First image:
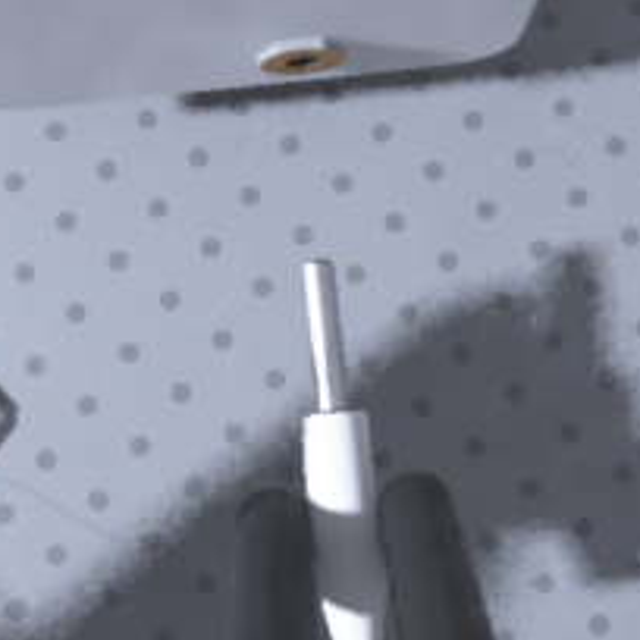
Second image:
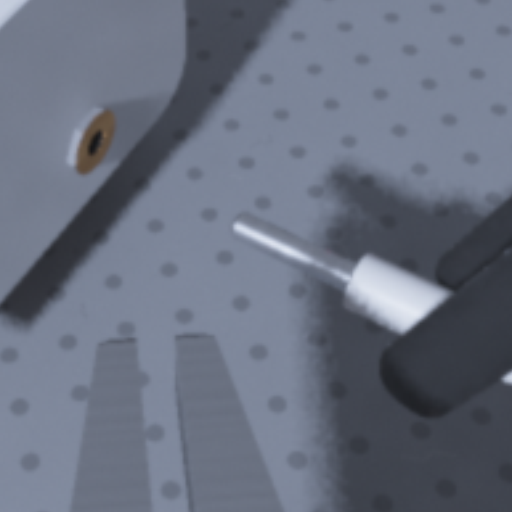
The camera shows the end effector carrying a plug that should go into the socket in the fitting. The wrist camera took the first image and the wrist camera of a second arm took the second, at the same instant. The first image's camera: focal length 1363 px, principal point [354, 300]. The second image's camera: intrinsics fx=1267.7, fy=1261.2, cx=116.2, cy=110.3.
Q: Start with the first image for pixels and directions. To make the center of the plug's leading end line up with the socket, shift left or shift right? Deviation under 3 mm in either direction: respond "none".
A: none
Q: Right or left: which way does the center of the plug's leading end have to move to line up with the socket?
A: Right
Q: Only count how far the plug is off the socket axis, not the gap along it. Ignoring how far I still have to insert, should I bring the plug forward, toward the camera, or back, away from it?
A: I should bring it forward.
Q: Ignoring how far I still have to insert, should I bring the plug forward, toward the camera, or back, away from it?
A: I should bring it forward.
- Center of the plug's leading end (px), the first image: [316, 261]
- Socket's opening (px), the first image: [302, 61]
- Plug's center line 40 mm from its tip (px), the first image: [355, 608]
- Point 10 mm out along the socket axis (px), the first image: [311, 144]
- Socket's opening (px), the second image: [95, 142]
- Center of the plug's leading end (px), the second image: [235, 223]
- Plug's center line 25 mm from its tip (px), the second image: [407, 304]
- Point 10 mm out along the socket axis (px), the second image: [155, 170]
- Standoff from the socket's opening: 23 mm
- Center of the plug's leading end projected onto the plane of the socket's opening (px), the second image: [93, 156]
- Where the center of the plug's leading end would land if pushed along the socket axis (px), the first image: [295, 67]
